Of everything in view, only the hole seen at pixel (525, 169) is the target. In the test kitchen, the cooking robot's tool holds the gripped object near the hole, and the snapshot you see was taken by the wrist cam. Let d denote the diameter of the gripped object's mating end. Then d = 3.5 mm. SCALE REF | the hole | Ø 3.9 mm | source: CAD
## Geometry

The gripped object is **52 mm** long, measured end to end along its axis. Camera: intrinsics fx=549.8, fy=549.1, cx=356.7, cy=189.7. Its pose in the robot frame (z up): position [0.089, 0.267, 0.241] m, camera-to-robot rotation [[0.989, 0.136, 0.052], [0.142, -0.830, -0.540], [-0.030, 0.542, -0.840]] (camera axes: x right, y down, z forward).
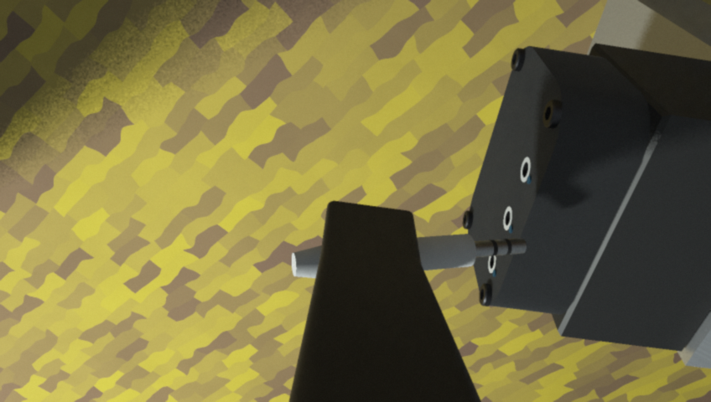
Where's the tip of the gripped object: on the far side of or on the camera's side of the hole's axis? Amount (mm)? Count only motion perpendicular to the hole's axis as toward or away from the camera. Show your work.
Tip at (523,245), hole at (525,169)
Gap along the axis ≈ 2.2 mm
Pushed straight in, it lands at (533,246)
Its miss has a component of 18.8 px towards the camera
Scale that way ≈ 1.56 px/mm
Offset = 18.8 / 1.56 = 12.1 mm
Final answer: 12.1 mm to the camera's side
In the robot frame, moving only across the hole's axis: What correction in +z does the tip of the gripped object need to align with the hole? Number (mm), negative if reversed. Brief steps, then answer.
Move down in the image ≈ -17.6 mm, along [0.00, -0.85, 0.53]
Move away from the camera ≈ 12.1 mm, along [0.00, -0.53, -0.85]
z: -17.6 × 0.53 + 12.1 × -0.85 = -19.6 mm
Final answer: -19.6
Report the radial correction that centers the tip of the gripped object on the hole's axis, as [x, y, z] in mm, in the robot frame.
[0.0, 8.6, -19.5]
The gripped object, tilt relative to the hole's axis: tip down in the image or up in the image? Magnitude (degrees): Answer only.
10° up
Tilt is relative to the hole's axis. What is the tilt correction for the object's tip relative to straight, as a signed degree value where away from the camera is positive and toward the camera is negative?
-15°
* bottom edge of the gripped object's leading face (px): (523,250)
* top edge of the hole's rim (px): (526,161)
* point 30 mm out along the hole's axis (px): (404,152)
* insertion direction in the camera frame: [0.99, 0.14, 0.05]
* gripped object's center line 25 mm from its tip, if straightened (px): (413,230)
